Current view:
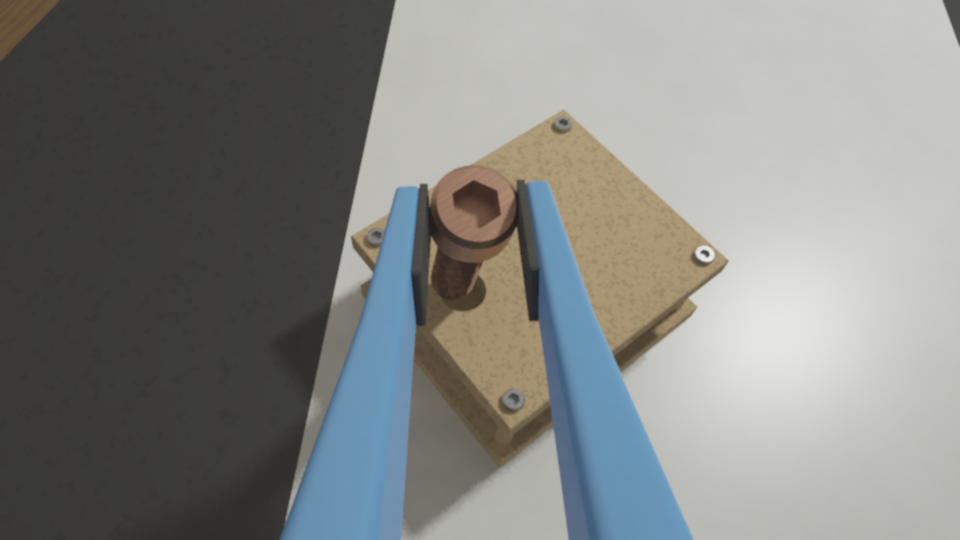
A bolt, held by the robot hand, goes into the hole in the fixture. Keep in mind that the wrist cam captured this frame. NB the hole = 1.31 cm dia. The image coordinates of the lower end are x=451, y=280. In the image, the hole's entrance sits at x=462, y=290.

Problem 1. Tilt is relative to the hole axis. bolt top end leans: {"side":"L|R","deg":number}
{"side":"R","deg":5}
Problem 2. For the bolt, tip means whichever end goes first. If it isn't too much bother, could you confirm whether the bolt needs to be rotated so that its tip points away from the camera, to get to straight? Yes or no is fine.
No
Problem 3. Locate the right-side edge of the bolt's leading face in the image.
x=472, y=281
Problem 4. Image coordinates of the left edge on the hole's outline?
x=439, y=289
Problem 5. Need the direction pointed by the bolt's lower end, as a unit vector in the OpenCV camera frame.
[-0.13, 0.31, 0.94]
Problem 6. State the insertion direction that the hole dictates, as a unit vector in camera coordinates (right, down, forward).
[-0.04, 0.51, 0.86]
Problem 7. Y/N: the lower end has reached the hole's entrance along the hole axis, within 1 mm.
No
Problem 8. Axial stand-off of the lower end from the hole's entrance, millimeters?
6 mm
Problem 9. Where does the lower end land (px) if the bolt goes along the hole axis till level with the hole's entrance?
x=451, y=289
